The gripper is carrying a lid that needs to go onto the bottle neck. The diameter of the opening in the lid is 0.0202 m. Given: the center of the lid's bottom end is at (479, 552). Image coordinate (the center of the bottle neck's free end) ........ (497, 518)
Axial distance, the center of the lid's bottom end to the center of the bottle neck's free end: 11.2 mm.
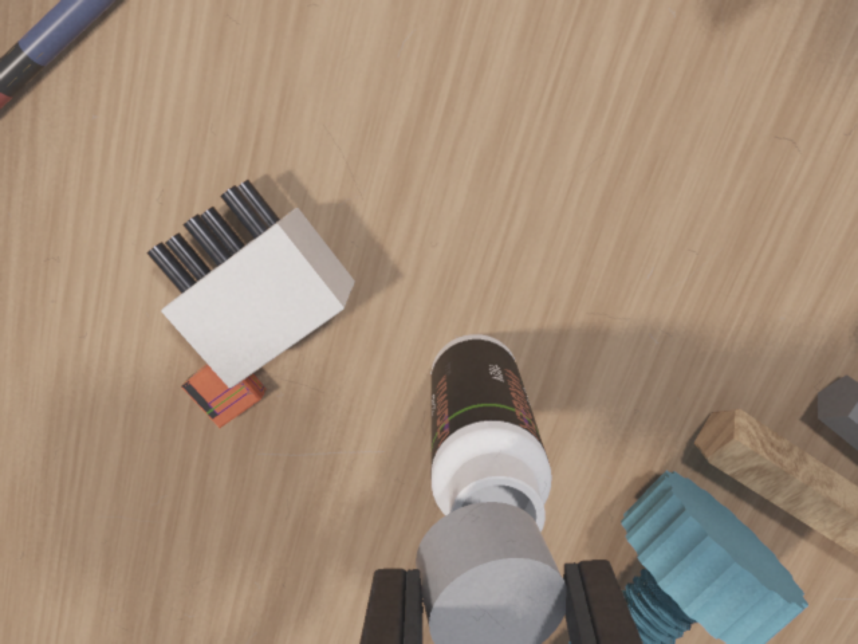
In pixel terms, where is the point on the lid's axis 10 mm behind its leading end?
(494, 596)
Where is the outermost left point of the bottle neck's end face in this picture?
(450, 524)
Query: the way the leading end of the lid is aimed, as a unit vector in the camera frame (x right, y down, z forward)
[-0.19, -0.41, 0.89]
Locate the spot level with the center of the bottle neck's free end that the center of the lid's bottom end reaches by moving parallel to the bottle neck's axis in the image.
(475, 515)
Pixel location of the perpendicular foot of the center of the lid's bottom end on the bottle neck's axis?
(503, 556)
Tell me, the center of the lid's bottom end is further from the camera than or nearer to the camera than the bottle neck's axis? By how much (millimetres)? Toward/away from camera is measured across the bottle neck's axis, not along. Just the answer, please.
nearer, 1 mm
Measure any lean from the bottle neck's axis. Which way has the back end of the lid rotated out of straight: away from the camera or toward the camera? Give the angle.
Away from the camera, 7.7°
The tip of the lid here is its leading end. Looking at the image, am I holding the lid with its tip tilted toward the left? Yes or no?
Yes
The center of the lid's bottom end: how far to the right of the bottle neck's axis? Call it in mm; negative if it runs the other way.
-4
